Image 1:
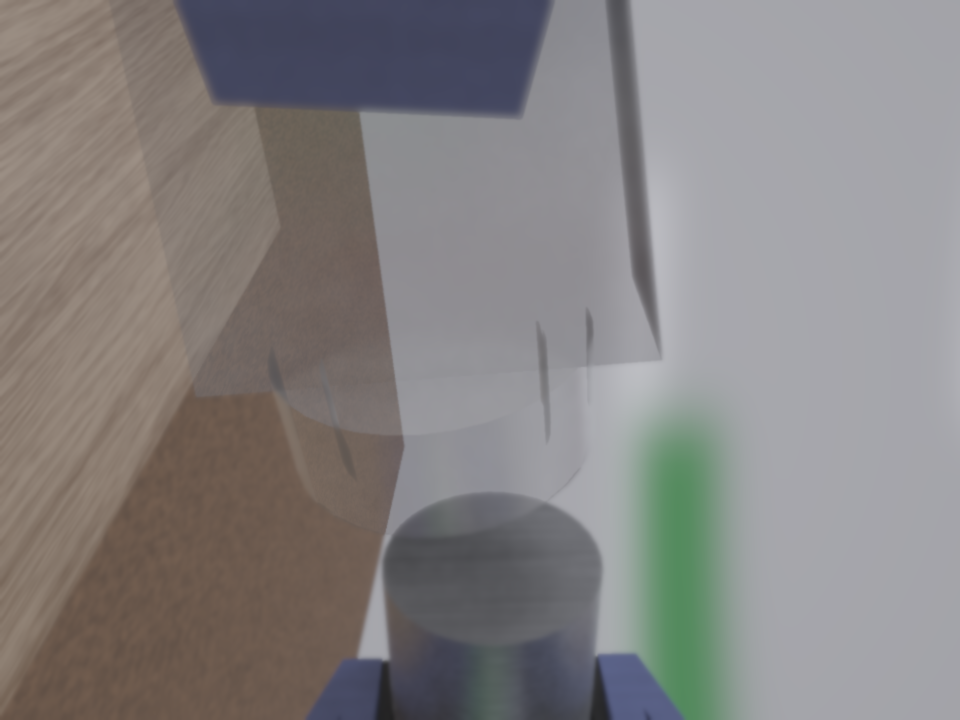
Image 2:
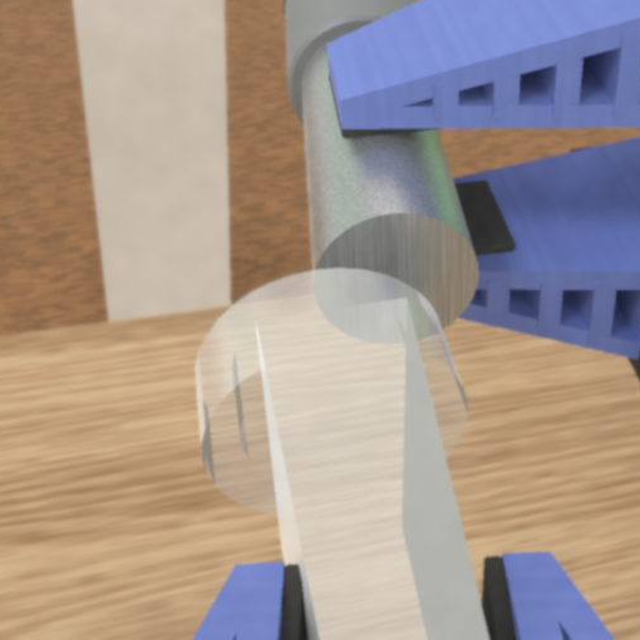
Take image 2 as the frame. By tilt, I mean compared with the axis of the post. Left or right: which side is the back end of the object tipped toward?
Right
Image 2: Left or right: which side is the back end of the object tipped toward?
Right
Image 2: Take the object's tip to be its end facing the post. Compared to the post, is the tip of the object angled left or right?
Left.
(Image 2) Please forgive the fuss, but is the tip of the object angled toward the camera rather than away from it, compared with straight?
Yes
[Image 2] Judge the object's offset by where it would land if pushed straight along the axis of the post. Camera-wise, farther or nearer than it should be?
Farther
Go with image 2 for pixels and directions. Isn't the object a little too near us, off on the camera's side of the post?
No
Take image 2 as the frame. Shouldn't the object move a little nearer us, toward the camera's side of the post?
Yes
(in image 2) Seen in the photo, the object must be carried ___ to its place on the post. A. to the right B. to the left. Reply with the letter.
A
